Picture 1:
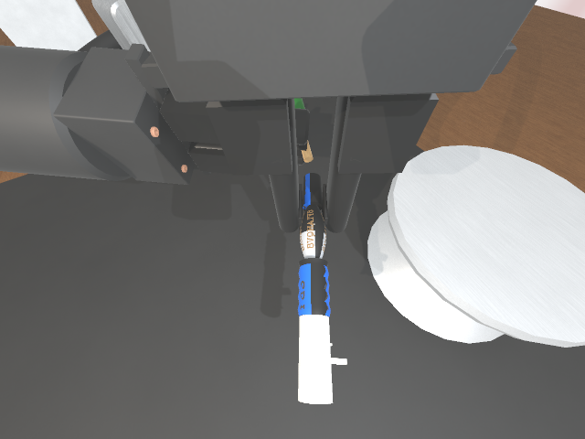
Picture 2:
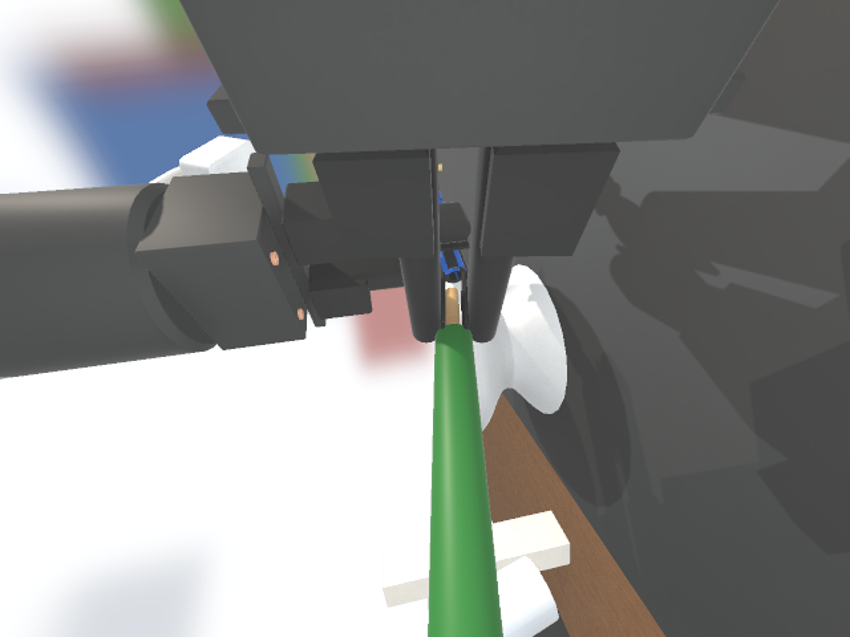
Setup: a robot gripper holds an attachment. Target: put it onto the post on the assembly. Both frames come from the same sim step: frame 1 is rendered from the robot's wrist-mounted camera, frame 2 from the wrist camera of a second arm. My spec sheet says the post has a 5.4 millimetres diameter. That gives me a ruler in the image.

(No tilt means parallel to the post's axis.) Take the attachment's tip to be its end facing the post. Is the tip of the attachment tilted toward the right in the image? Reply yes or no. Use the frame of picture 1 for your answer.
yes
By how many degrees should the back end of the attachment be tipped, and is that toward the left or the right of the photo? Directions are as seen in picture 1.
10.7°, toward the right.
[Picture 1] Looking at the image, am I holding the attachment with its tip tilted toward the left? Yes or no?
No
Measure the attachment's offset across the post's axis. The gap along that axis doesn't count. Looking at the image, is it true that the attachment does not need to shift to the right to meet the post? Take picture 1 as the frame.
No
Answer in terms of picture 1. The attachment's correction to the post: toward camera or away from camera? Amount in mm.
Toward camera, 1.5 mm.
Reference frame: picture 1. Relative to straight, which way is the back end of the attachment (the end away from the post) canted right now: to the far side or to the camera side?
Camera side
